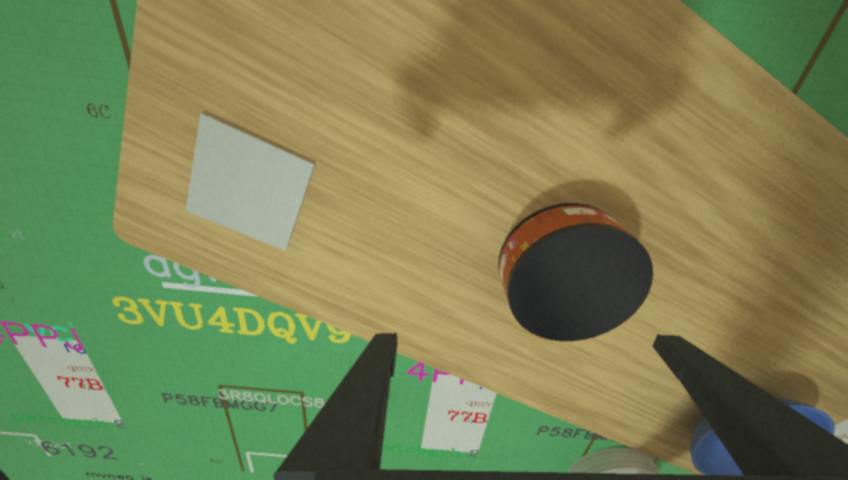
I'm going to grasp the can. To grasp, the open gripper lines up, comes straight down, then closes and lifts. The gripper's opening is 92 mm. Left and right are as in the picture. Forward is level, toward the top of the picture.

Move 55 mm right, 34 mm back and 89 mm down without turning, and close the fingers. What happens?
It's held firmly, and lifts cleanly.

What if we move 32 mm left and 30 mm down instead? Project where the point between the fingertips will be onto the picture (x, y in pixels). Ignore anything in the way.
(434, 288)

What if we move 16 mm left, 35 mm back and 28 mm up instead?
(481, 477)

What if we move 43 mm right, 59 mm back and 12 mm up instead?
(616, 469)

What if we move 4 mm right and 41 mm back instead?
(521, 412)
